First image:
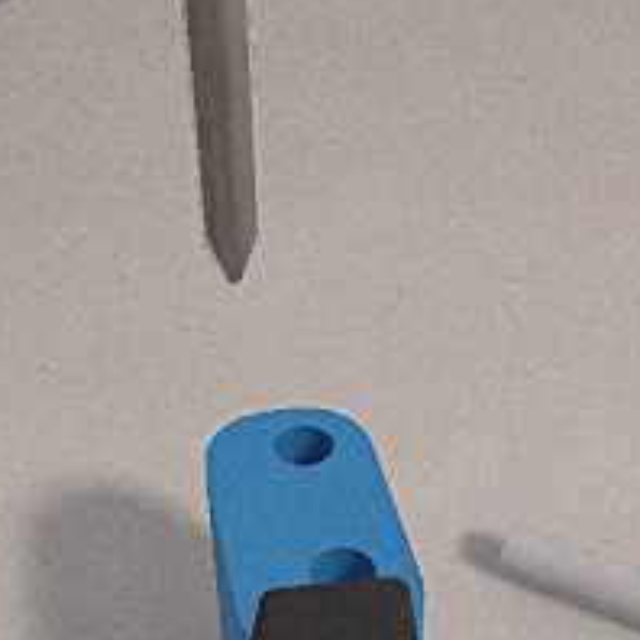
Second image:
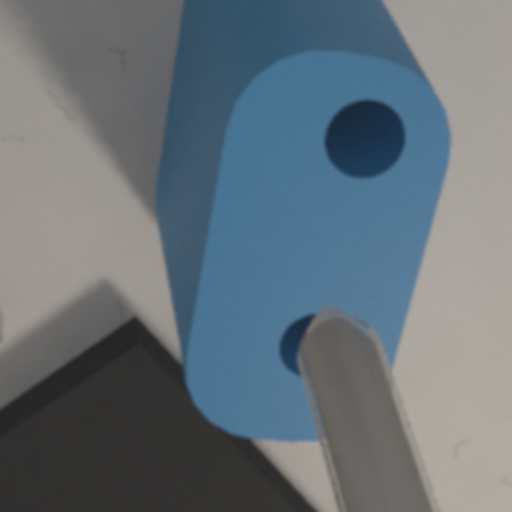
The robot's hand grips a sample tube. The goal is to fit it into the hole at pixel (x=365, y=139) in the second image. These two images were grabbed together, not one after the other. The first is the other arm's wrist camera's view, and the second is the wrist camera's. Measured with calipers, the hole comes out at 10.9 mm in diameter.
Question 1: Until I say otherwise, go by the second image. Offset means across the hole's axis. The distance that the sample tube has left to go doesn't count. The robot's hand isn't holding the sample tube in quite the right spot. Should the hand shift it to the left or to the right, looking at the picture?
It should shift it to the right.
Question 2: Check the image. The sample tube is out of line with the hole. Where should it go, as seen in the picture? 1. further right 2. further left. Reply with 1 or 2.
1
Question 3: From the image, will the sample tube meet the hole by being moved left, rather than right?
No
